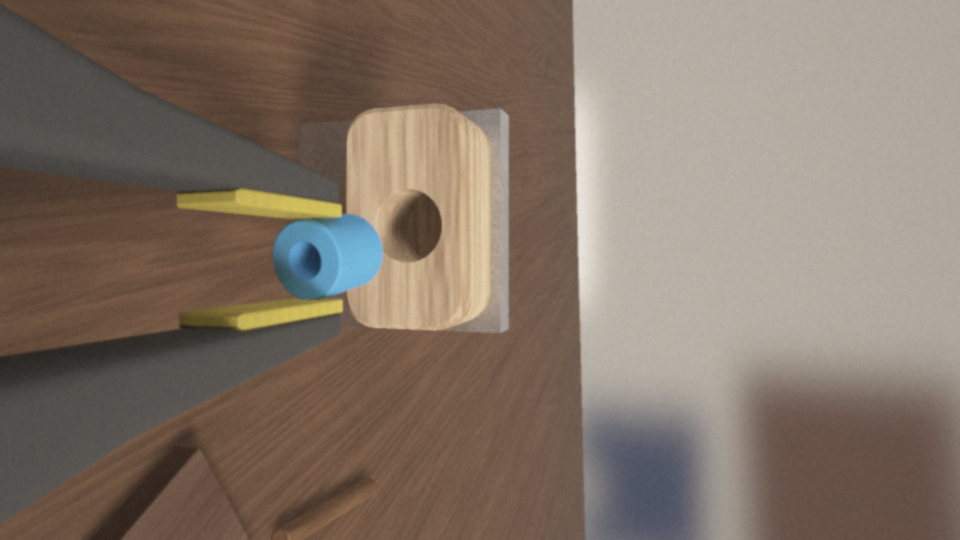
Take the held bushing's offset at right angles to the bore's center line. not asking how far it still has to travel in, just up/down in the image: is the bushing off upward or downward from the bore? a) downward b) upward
a

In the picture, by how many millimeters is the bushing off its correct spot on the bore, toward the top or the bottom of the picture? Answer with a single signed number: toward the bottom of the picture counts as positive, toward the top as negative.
+6.0 mm

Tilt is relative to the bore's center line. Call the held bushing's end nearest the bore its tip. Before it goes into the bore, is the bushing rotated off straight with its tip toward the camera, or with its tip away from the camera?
It's rotated with its tip toward the camera.

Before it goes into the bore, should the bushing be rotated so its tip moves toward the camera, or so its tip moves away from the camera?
It should be rotated so its tip moves away from the camera.

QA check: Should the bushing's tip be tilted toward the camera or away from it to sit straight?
The tip should be tilted 2° away from the camera.

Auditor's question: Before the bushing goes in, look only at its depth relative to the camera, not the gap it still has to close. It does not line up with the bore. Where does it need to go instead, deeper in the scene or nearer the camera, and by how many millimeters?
Nearer the camera, 3.6 mm

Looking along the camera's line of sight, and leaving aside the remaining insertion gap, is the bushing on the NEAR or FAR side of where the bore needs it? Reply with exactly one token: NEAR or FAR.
FAR

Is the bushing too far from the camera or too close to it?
Too far from the camera, by 3.6 mm.

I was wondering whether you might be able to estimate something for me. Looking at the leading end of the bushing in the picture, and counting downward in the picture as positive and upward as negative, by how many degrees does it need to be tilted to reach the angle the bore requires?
+7°

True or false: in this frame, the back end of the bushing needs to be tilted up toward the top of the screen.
True

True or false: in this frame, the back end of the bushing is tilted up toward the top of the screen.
False
